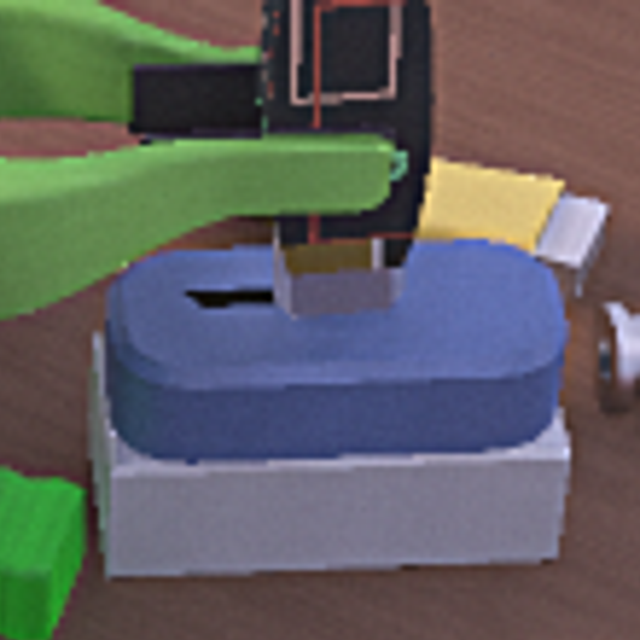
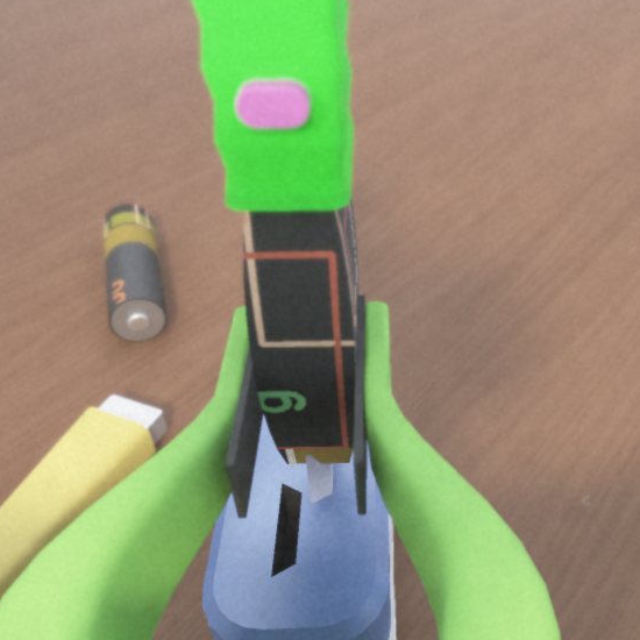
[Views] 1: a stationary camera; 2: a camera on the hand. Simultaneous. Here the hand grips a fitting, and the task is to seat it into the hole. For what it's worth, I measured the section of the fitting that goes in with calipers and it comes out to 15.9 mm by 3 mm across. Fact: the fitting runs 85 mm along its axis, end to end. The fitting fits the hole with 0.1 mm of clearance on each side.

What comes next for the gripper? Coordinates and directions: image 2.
Swing the fitting's back end 3° to the far side, pivoting on its tip. Shift the fitting 7 mm left and 9 mm to the near side. Then push it straight in.
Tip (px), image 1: [340, 306]
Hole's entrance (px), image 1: [251, 297]
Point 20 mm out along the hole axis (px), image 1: [261, 158]
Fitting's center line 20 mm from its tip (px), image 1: [344, 169]
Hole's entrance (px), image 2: [288, 527]
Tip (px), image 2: [324, 462]
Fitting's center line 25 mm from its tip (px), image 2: [312, 347]
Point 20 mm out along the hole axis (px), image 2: [270, 433]
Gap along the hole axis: 2 mm
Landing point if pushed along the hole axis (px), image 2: [325, 471]
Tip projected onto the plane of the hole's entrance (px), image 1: [339, 320]
